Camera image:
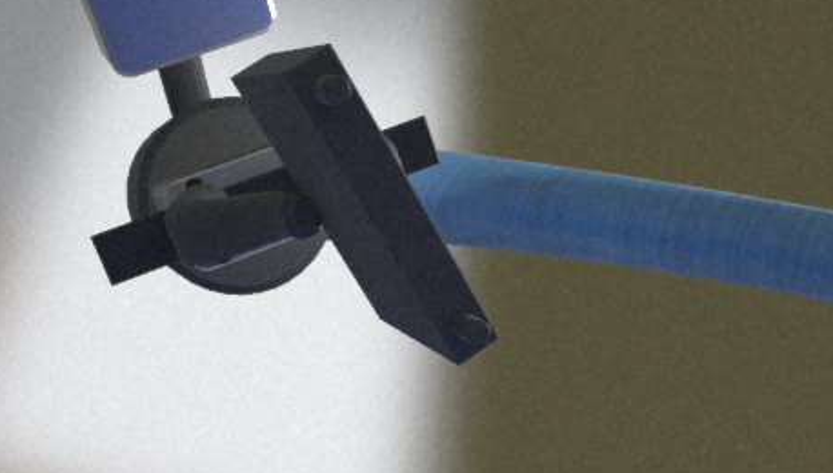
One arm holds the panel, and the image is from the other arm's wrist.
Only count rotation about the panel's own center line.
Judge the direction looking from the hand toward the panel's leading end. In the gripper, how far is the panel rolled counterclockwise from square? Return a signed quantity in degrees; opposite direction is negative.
-12.2

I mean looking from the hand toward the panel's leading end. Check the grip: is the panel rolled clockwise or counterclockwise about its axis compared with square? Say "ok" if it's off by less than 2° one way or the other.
clockwise

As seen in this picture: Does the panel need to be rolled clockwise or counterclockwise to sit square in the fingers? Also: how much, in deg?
clockwise, 12.2°
